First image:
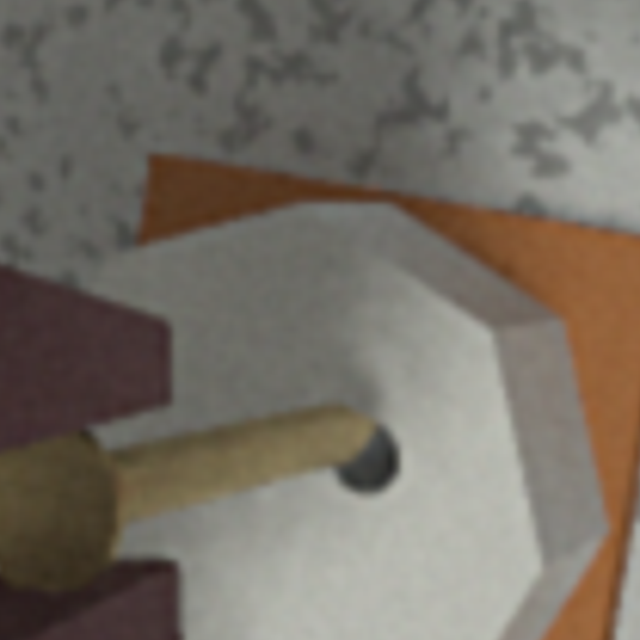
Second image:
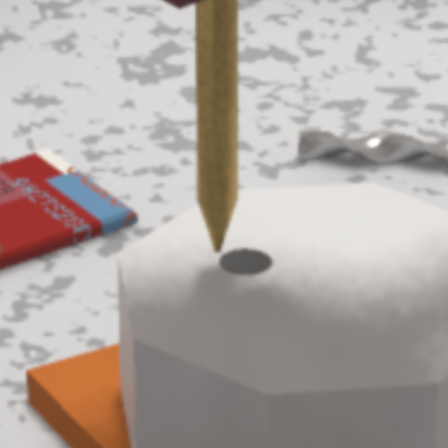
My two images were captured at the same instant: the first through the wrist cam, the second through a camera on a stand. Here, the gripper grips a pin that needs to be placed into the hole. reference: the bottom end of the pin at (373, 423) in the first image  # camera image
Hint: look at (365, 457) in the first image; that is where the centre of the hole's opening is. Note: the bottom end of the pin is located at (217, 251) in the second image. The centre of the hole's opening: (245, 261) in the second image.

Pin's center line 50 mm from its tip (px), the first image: (70, 498)
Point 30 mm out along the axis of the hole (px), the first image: (207, 502)
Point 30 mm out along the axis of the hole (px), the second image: (246, 60)
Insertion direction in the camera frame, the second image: [-0.07, 0.84, 0.53]
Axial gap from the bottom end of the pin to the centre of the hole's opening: 2 mm
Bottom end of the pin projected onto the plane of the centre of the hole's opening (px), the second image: (217, 264)
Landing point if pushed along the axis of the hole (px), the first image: (382, 421)

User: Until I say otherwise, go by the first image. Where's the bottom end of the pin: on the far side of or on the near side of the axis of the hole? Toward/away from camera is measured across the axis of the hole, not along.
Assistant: Near side
